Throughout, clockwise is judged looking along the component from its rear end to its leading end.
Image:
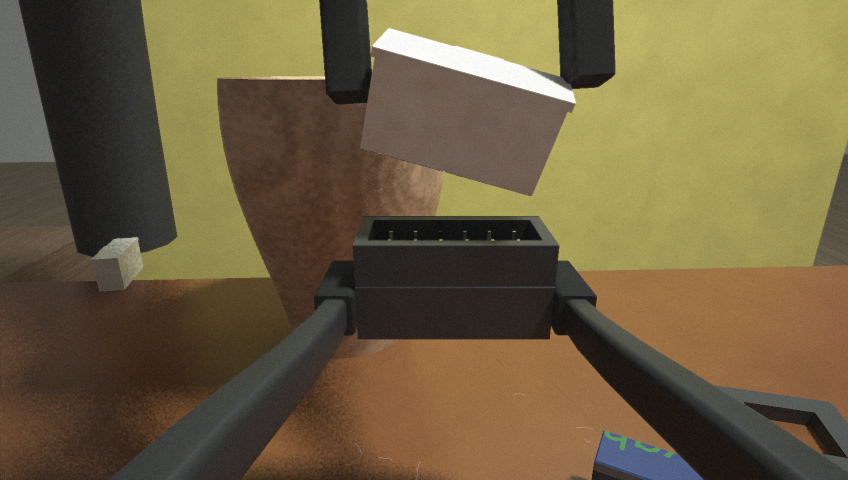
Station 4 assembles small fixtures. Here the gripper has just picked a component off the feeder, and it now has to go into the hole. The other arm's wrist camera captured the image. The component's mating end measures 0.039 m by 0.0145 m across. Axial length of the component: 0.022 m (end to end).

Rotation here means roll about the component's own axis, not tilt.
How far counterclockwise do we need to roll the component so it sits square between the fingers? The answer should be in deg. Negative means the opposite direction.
10.5

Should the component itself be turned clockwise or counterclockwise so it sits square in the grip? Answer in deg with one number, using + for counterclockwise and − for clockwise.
10.5
